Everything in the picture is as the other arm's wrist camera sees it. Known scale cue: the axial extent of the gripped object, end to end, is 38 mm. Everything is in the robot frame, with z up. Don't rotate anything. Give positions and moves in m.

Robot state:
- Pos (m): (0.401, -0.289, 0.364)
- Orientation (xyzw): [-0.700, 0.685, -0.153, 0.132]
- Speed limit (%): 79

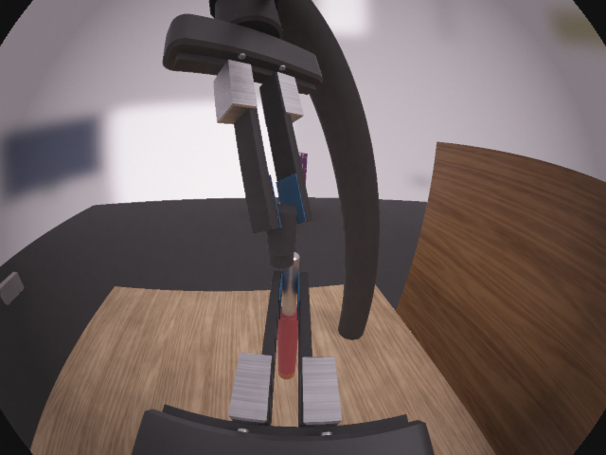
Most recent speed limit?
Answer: 79%

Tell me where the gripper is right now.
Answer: (0.401, -0.289, 0.364)
